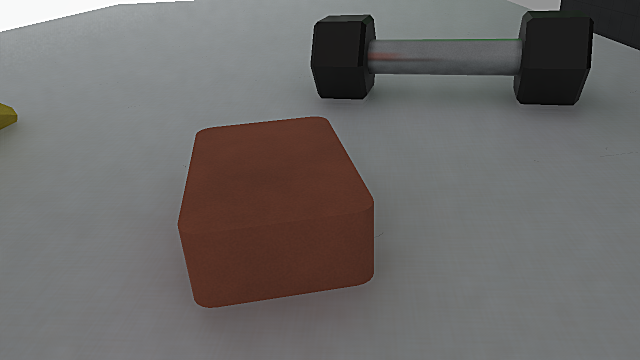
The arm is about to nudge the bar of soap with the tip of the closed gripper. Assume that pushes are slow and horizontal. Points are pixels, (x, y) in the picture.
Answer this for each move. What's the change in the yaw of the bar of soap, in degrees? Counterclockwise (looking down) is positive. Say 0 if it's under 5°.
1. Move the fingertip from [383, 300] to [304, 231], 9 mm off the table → 0
